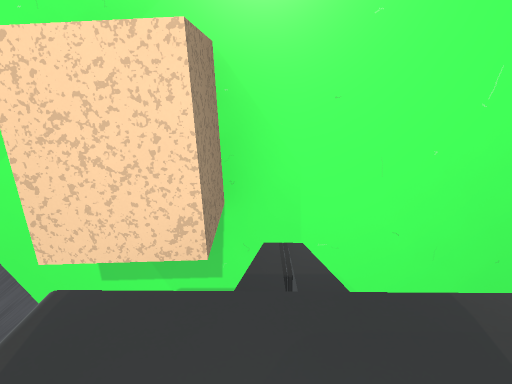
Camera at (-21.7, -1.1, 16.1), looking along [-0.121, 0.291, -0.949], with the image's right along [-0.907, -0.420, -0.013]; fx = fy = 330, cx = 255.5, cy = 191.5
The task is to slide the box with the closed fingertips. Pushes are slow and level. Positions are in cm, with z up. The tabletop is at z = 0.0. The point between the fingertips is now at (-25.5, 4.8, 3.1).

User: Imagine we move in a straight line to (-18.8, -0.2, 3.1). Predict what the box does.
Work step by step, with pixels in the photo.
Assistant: The push goes from (282, 249) to (181, 72).
In the photo, it goes mostly up.
The center of mass is at (134, 140).
The push's line passes right of the center of mass.
Pushing up, right of the center of mass, turns it counterclockwise.
Answer: It slides, and turns counterclockwise by about 15° (seen from above).
